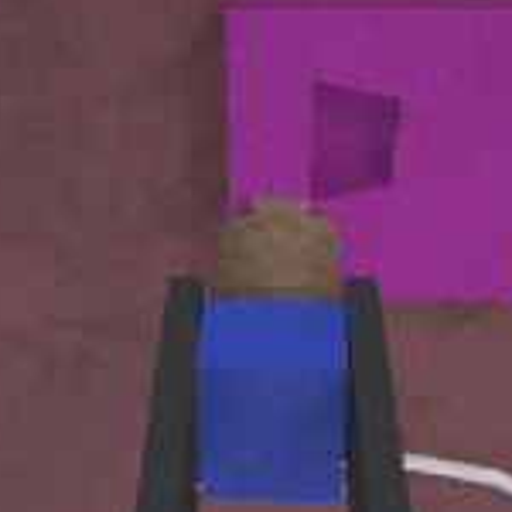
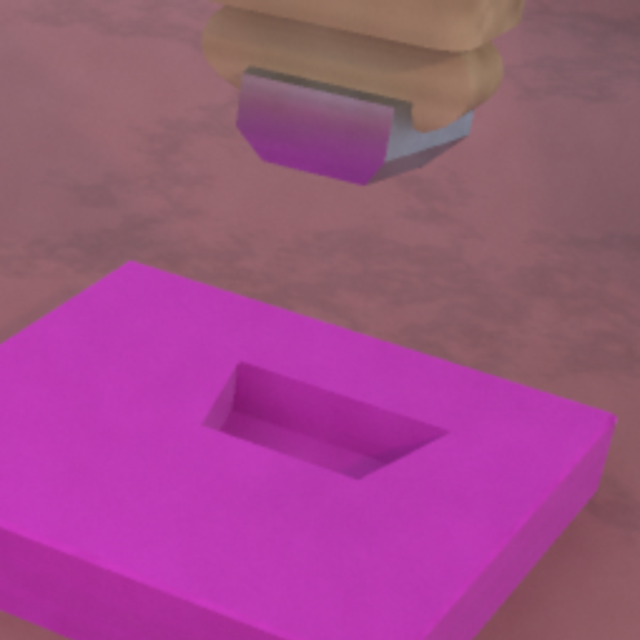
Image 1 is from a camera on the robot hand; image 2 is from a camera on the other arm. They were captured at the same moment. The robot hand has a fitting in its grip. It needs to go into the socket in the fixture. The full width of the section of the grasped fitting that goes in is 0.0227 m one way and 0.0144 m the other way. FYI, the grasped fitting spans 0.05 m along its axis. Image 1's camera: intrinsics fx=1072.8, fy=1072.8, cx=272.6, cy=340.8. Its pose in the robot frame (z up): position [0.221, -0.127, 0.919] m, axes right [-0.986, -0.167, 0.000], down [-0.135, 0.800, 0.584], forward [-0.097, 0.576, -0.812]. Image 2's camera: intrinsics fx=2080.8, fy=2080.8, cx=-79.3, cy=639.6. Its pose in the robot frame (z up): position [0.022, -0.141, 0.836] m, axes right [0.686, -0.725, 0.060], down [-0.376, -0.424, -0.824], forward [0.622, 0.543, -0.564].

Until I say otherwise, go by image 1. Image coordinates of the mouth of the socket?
[354, 143]

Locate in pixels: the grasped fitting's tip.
[282, 241]

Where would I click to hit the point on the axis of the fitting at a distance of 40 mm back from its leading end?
[273, 390]

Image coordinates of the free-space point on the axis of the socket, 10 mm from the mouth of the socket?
[358, 167]

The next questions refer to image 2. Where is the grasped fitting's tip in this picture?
[332, 161]

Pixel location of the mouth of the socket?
[311, 422]

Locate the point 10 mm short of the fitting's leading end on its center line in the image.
[348, 64]

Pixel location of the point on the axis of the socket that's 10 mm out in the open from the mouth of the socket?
[328, 334]

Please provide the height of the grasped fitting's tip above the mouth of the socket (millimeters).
22.1 mm

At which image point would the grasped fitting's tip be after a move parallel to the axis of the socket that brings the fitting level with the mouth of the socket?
[298, 354]

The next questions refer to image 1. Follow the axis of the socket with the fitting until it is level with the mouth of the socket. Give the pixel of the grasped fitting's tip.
[281, 181]

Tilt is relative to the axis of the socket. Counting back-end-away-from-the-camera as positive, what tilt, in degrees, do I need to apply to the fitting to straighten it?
-2 degrees

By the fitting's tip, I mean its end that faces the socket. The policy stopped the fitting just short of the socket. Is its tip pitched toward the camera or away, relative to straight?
Its tip is pitched toward the camera.

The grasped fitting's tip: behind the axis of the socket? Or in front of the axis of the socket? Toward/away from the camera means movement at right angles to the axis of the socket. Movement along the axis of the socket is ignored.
behind

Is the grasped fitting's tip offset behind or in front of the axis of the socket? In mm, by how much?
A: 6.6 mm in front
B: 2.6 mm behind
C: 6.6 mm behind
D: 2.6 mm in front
C

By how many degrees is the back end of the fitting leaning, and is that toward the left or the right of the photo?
2°, toward the left.

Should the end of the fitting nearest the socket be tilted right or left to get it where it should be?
left

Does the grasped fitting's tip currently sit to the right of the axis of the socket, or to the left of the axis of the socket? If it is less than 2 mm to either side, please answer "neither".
left

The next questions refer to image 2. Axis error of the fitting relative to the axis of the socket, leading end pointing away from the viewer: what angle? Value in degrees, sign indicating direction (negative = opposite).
-3

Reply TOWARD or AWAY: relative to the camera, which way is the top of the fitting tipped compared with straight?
AWAY
